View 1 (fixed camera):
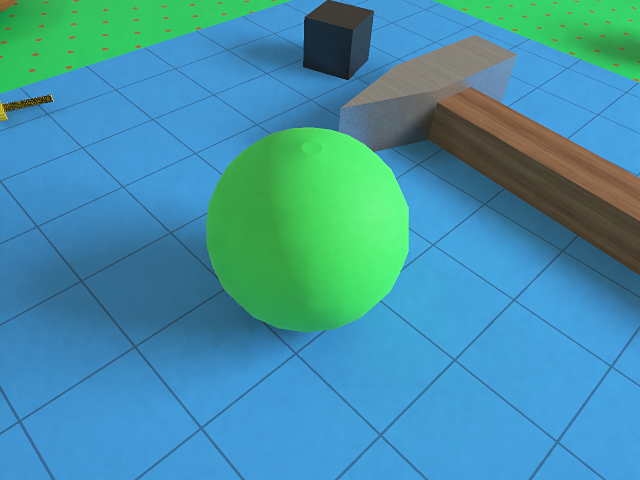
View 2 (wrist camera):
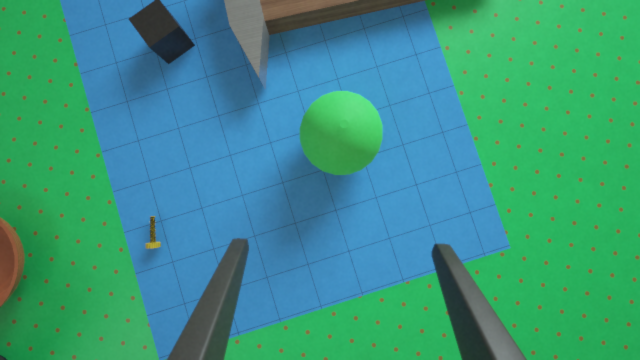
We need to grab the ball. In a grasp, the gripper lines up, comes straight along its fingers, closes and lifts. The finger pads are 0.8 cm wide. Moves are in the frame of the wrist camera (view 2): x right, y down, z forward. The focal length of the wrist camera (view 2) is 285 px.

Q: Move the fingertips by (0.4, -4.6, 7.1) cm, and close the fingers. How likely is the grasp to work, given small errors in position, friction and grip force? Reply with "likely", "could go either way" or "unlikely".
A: unlikely

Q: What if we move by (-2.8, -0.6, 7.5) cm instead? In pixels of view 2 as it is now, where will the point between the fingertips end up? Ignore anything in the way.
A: (295, 214)

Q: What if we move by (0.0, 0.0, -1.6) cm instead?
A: (343, 254)

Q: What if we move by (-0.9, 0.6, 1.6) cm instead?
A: (321, 250)

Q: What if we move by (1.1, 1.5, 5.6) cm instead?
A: (350, 249)

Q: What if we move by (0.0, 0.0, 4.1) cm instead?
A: (335, 230)

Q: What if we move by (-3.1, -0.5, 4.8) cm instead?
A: (285, 221)

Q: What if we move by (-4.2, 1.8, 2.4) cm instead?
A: (262, 267)
